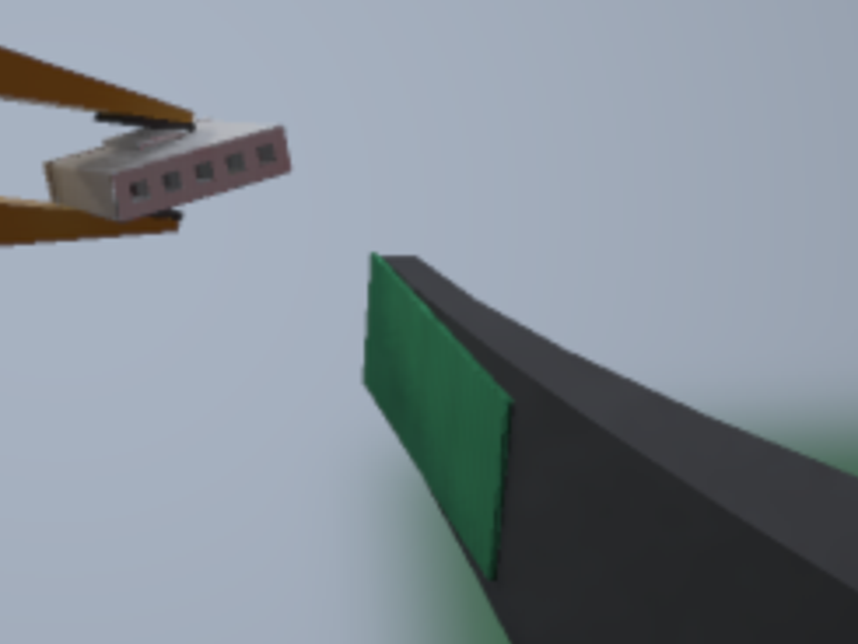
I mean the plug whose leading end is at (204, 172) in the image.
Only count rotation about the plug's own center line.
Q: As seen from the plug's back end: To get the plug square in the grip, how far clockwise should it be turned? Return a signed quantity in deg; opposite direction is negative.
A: -21
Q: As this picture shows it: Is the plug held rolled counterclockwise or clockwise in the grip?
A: counterclockwise
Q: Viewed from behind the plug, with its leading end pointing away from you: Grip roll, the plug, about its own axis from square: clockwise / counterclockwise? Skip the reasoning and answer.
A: clockwise
